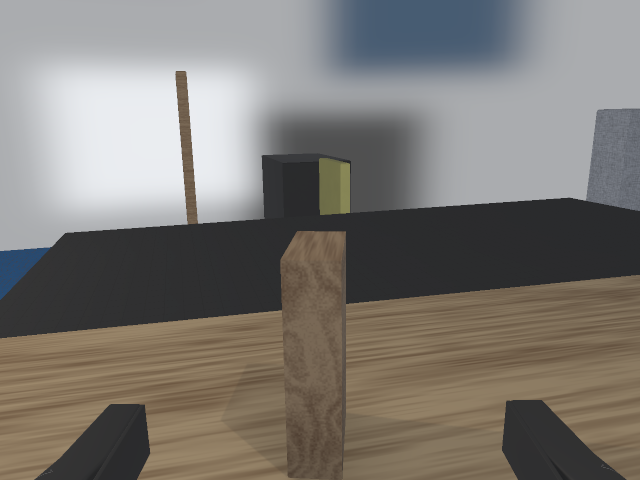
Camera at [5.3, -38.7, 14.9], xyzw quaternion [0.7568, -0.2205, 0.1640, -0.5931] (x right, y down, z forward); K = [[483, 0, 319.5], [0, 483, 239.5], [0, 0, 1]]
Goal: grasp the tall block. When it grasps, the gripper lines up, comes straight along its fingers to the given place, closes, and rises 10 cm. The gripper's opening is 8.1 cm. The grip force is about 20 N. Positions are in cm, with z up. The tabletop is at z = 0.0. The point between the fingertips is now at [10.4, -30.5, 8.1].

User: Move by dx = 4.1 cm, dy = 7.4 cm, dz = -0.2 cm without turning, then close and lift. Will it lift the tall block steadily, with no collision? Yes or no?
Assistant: Yes

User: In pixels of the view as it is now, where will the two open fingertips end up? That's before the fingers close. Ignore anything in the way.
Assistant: [212, 301] and [415, 299]

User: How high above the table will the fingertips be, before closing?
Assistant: 7.9 cm

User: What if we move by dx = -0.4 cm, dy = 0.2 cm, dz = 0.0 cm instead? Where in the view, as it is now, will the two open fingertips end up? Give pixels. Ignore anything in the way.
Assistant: [127, 431] and [485, 428]

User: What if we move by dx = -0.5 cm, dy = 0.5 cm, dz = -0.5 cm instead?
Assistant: [122, 446] and [470, 443]

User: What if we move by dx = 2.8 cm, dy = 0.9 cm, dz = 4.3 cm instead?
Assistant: [235, 224] and [557, 220]

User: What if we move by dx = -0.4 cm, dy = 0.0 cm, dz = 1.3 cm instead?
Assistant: [122, 382] and [496, 378]

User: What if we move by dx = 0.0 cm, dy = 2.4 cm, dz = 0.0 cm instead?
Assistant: [126, 382] and [427, 379]
